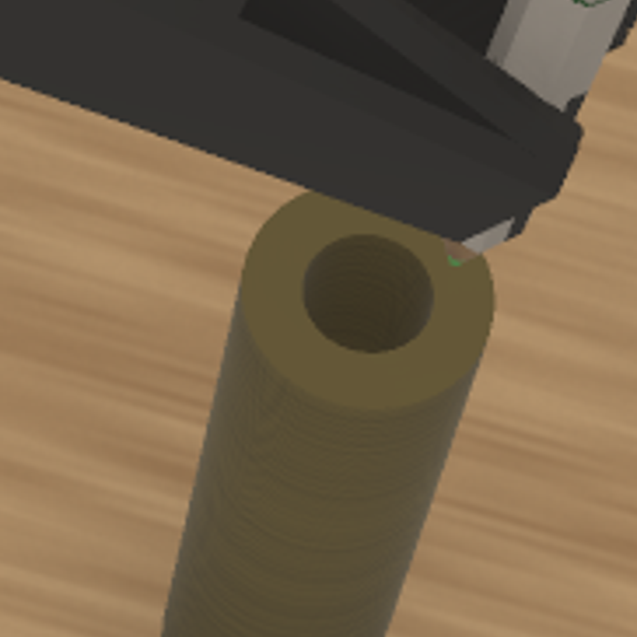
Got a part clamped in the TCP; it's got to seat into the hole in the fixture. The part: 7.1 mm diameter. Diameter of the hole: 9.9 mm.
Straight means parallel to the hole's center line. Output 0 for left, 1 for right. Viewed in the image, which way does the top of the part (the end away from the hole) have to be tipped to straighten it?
0

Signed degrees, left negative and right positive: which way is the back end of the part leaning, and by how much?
+2°

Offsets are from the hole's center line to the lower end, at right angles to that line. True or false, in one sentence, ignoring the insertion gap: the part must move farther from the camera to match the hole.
True, it must move farther from the camera.

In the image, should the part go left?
Yes

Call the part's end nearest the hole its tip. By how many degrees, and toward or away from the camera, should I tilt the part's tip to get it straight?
3 degrees, toward the camera.

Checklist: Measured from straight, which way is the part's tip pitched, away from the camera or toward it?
The tip is pitched 3° away from the camera.
